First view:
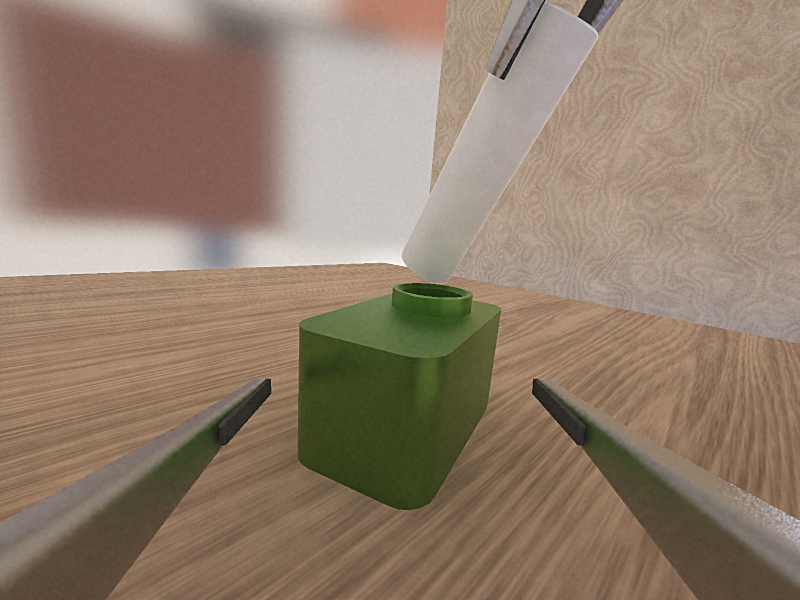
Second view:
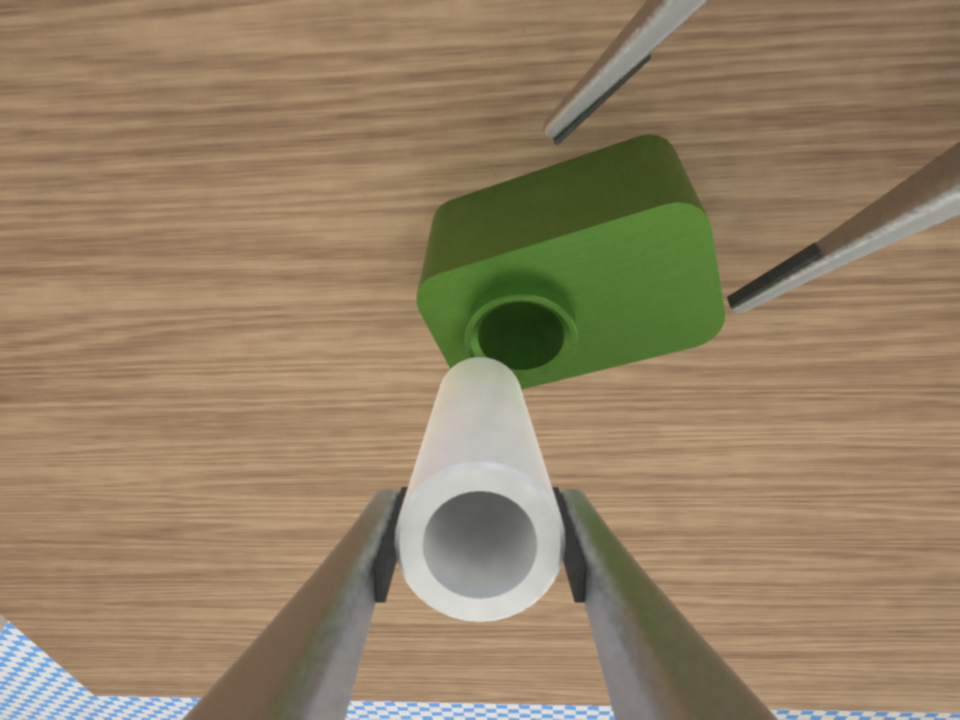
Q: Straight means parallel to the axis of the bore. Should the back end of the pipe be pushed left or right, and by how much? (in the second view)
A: Left, 2°
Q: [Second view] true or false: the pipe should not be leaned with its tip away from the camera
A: true
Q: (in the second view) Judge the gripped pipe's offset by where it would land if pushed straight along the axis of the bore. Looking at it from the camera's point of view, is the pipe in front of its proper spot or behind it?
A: behind
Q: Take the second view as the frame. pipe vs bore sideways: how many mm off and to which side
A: 12.1 mm, left
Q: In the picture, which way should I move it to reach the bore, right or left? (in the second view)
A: right
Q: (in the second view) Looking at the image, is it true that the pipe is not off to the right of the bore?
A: Yes
